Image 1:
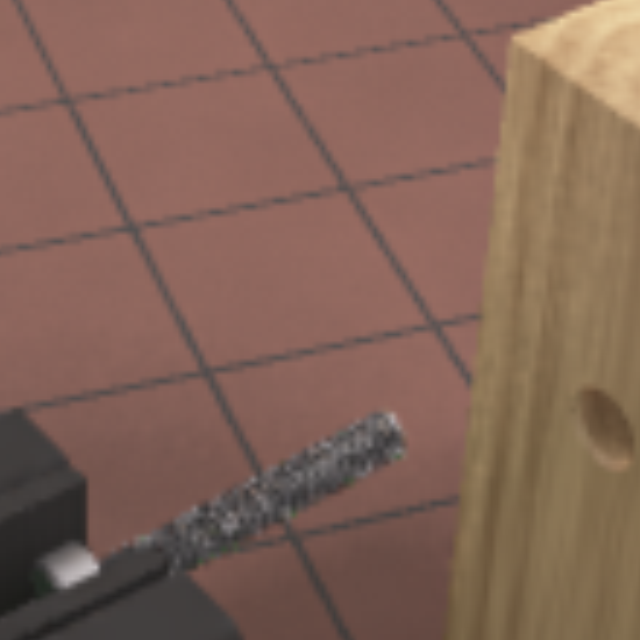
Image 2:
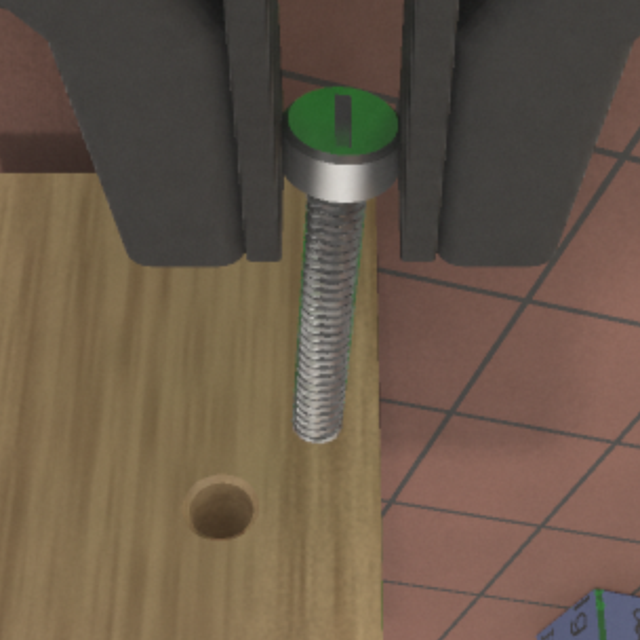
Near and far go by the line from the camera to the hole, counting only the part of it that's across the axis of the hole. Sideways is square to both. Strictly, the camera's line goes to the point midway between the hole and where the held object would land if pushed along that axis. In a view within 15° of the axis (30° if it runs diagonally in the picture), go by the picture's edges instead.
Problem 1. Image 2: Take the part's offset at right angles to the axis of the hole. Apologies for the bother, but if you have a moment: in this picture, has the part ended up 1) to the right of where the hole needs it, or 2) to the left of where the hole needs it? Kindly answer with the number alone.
1
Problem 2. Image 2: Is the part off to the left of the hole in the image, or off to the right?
It's off to the right.
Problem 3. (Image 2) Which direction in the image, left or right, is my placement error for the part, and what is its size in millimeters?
Right, 8.4 mm
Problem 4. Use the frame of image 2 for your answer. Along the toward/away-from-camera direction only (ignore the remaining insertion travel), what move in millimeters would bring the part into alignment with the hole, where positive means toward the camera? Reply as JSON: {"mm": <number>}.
{"mm": -1.1}
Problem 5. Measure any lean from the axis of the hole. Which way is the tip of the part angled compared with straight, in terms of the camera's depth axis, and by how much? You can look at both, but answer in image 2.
Toward the camera, 8°
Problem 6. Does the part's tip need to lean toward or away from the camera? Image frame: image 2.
It needs to lean away from the camera.
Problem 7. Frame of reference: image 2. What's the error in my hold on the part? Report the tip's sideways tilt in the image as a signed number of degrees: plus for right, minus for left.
-5°
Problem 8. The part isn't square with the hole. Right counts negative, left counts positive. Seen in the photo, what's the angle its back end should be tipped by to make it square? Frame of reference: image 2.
5°
